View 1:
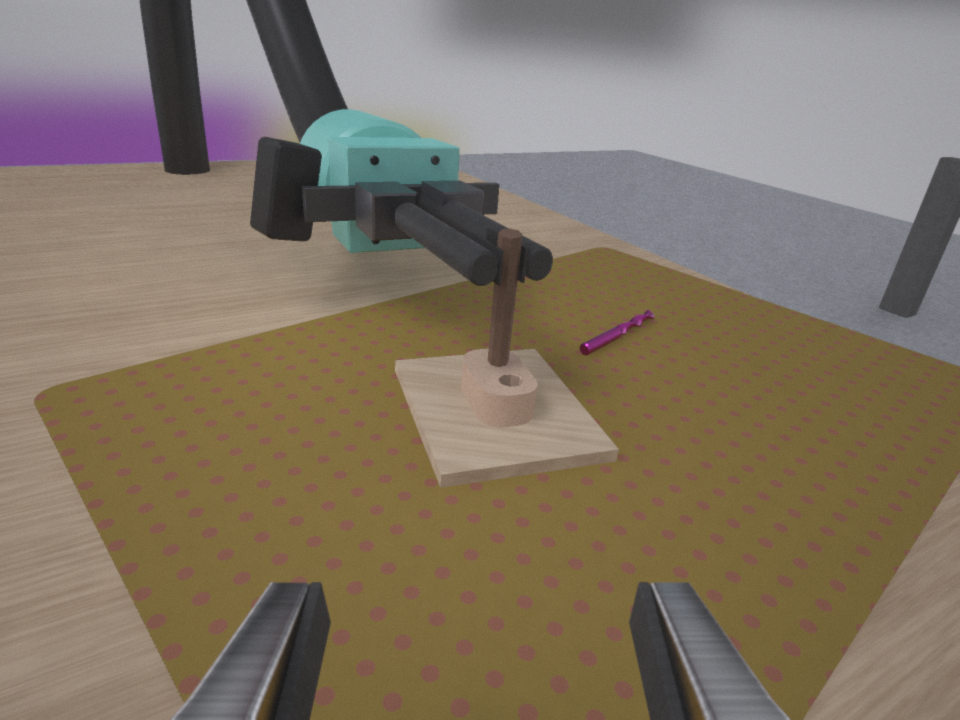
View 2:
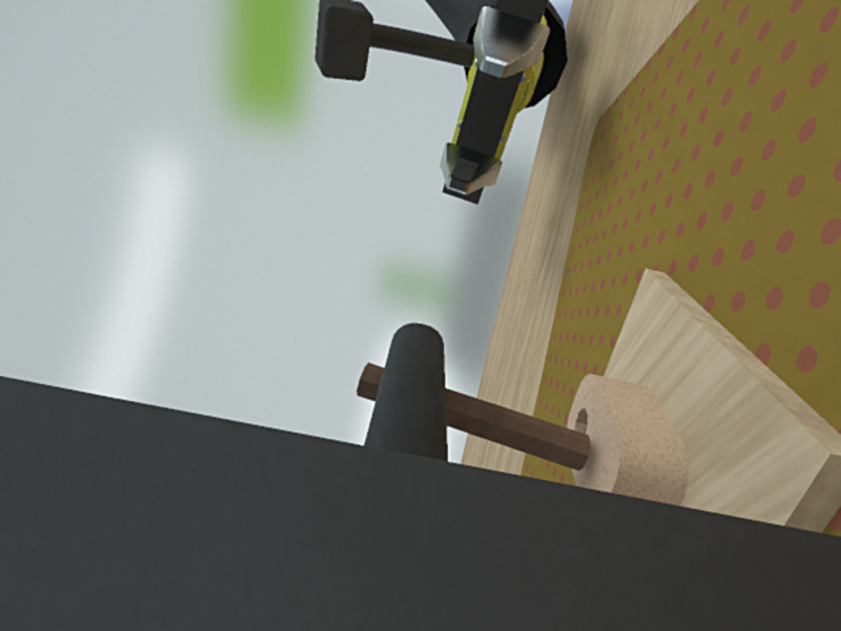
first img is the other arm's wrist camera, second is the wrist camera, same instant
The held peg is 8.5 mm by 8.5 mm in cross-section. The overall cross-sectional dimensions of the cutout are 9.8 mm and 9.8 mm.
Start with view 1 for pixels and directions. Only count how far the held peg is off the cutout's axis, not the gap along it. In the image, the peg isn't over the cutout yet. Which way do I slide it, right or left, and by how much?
Right, 6 mm
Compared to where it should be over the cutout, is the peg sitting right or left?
left
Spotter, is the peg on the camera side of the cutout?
No
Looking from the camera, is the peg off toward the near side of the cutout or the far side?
Far side
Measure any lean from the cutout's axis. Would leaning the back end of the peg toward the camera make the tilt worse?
Yes
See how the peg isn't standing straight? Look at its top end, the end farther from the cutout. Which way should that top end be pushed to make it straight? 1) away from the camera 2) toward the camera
1
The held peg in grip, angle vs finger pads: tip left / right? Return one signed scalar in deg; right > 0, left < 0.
+4
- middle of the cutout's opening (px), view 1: (510, 380)
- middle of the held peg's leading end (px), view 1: (498, 360)
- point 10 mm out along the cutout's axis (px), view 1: (513, 359)
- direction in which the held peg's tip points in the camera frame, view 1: [-0.06, 0.81, 0.58]
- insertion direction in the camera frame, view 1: [-0.07, 0.88, 0.47]
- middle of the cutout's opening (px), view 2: (580, 426)
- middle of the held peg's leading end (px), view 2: (583, 453)
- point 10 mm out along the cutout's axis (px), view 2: (544, 418)
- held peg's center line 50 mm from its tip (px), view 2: (395, 389)
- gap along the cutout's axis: 2 mm
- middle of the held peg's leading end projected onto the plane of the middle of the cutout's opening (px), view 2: (592, 454)
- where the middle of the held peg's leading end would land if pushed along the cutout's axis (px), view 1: (497, 365)
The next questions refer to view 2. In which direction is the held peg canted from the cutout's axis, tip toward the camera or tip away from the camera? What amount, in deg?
toward, 4 deg
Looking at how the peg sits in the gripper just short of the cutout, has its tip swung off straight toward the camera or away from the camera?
Its tip has swung 4° toward the camera.
